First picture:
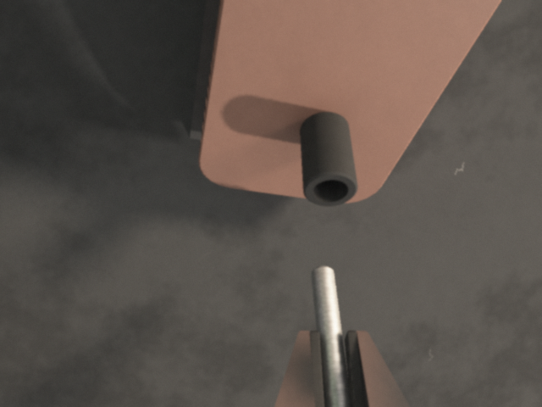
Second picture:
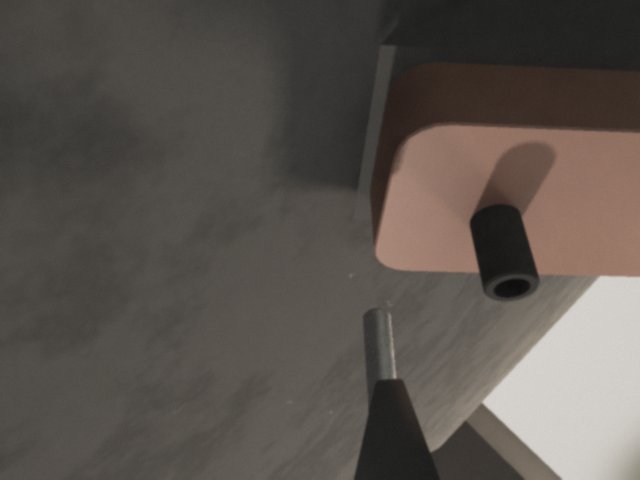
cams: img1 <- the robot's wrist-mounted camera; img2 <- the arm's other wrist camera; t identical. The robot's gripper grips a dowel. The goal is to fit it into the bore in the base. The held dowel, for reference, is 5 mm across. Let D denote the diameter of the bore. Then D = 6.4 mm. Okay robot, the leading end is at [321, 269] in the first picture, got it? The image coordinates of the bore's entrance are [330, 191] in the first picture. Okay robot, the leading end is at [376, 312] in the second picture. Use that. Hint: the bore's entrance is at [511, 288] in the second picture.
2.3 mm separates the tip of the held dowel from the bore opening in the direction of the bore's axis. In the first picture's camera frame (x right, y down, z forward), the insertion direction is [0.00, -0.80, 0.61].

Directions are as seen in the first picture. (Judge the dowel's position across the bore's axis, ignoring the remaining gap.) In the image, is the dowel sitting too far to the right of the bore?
No

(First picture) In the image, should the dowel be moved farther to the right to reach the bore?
Yes

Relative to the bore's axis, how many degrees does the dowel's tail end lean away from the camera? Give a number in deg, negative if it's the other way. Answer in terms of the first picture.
+0.3

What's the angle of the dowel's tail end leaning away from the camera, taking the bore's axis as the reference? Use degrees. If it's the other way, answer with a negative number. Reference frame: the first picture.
+0.3

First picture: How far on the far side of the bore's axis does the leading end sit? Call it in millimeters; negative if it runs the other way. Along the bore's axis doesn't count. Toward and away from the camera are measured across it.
+24.1

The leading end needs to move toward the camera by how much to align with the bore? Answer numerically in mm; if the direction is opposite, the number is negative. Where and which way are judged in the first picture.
+24.1

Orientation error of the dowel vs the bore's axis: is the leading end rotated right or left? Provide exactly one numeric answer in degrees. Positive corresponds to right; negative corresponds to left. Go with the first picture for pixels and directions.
-2.0

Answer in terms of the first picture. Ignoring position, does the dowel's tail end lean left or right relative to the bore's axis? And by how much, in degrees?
Right, 2.0°
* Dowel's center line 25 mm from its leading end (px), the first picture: [335, 388]
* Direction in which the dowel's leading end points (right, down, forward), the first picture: [-0.04, -0.80, 0.61]
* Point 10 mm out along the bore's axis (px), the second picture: [524, 339]
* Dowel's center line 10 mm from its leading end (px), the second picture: [380, 364]
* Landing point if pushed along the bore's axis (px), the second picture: [375, 301]
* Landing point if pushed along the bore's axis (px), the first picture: [321, 260]

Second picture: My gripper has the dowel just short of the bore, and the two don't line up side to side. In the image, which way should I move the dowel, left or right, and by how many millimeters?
Right, 24.2 mm

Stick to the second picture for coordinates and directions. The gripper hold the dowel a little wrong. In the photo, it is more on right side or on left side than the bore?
Left side
